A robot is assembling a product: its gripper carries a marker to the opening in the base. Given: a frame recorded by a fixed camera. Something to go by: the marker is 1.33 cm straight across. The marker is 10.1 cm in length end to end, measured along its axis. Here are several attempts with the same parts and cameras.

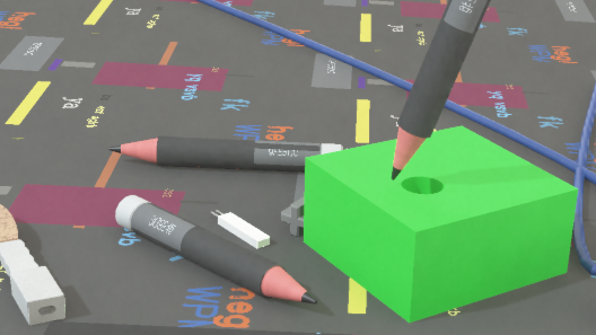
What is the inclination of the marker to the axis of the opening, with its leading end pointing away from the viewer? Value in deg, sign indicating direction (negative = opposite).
-1.8
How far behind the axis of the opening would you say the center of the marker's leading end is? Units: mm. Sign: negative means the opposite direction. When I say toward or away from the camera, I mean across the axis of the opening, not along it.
-1.7
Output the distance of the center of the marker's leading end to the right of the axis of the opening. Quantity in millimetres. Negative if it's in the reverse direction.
-11.2
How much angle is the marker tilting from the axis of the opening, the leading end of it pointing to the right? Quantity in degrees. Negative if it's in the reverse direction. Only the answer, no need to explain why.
-18.5
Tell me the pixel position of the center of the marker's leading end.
[392, 179]
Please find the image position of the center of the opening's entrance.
[422, 185]
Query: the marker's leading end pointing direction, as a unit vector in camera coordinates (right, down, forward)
[-0.40, 0.84, 0.37]
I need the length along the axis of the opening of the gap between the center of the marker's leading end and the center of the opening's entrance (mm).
2.3

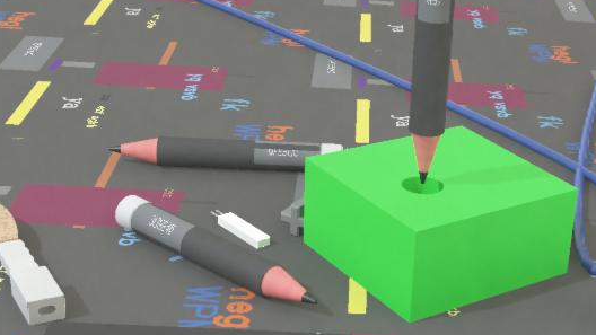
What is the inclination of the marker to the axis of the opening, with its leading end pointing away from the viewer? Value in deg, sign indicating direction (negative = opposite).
0.0
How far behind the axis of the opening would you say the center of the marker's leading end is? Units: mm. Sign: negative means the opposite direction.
0.0
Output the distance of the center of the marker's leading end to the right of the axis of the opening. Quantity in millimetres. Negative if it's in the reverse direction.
0.0
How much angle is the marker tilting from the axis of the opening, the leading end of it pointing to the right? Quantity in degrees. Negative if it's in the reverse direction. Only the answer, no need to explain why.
0.0
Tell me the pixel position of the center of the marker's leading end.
[422, 183]
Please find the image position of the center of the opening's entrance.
[422, 185]
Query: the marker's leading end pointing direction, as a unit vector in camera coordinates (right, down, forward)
[-0.09, 0.89, 0.45]
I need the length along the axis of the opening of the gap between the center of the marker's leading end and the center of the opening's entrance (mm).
0.8

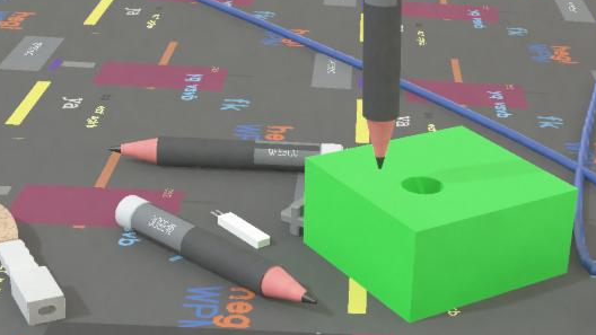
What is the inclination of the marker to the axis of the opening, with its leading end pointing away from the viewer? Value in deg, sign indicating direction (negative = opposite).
1.8
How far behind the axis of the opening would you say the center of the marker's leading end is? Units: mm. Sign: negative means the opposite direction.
-2.7
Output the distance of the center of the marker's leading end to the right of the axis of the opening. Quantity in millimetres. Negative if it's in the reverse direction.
-16.0
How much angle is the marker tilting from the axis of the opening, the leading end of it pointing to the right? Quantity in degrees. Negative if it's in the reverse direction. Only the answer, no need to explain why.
1.9
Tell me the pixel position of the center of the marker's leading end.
[379, 168]
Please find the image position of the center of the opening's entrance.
[422, 185]
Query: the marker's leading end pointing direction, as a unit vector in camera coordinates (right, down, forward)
[-0.06, 0.88, 0.48]
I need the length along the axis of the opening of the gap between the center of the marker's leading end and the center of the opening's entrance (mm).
6.8

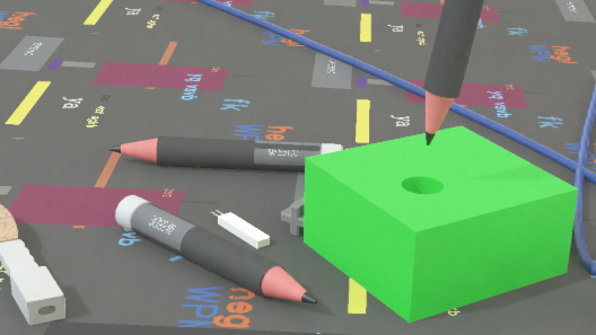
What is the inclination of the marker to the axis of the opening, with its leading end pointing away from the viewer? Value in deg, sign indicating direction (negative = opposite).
-1.4
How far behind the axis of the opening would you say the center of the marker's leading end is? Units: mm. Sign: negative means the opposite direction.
-0.1
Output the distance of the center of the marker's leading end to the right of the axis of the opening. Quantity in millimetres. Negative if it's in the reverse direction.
0.8
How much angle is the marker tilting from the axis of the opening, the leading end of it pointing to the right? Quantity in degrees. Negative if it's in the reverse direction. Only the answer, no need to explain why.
-9.4
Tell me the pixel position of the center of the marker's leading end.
[427, 144]
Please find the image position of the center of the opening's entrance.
[422, 185]
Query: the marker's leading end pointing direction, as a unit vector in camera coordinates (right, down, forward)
[-0.25, 0.88, 0.41]
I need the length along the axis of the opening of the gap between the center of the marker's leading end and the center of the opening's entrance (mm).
16.3

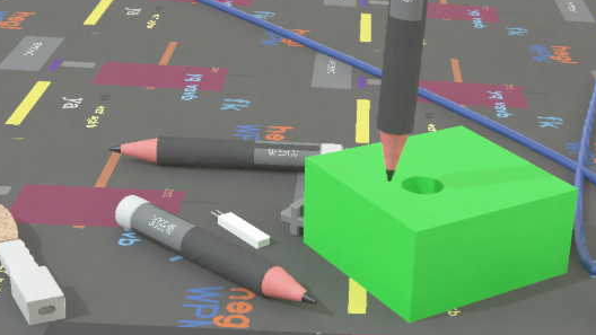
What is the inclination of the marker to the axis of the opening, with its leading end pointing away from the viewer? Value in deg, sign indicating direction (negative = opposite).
1.2
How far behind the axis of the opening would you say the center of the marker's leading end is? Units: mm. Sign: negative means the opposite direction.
-5.4
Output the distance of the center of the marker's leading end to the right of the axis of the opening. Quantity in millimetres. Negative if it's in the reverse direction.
-12.3
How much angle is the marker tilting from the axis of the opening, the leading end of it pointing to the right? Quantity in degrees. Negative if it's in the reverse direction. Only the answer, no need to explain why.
-2.6
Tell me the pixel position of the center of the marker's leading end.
[389, 181]
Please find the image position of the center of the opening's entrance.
[422, 185]
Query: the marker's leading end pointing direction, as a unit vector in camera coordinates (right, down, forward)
[-0.14, 0.88, 0.46]
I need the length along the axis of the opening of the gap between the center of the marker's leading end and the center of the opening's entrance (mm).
3.2

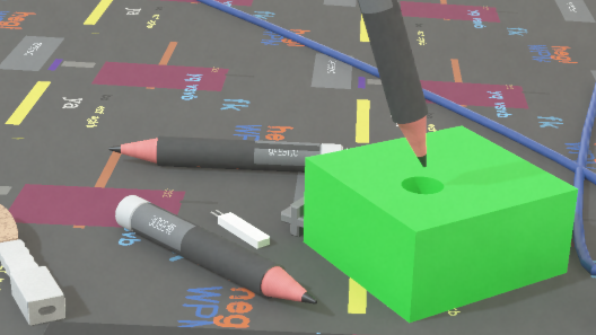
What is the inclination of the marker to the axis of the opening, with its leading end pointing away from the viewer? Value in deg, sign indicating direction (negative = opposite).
4.0
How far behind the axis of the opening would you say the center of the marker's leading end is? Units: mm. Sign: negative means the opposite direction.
-2.0
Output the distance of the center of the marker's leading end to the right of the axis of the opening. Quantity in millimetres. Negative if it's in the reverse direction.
0.3
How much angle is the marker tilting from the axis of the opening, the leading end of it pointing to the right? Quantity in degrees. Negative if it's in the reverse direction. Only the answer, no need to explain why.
17.8
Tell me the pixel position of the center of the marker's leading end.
[424, 166]
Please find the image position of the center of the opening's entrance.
[422, 185]
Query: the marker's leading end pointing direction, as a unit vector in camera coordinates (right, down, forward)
[0.22, 0.84, 0.50]
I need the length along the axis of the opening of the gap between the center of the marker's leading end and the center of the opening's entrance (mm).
8.4

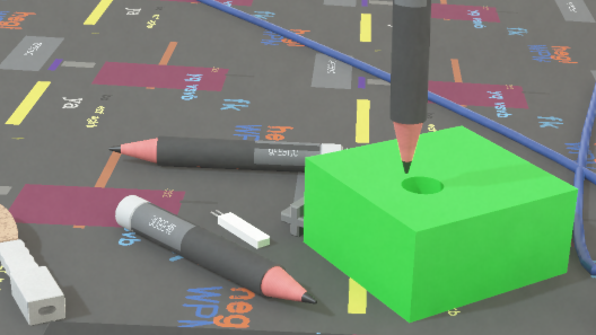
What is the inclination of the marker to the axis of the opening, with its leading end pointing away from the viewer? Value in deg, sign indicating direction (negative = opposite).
-1.5
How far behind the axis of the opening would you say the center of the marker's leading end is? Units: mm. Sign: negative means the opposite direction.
-5.1
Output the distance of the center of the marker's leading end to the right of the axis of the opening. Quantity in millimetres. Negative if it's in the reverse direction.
-6.2
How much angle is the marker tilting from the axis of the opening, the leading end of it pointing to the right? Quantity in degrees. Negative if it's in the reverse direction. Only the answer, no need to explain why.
1.7
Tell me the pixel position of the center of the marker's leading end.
[406, 173]
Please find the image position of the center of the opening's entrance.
[422, 185]
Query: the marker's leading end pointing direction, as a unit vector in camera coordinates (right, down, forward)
[-0.06, 0.90, 0.42]
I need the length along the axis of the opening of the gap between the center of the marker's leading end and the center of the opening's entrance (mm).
6.6
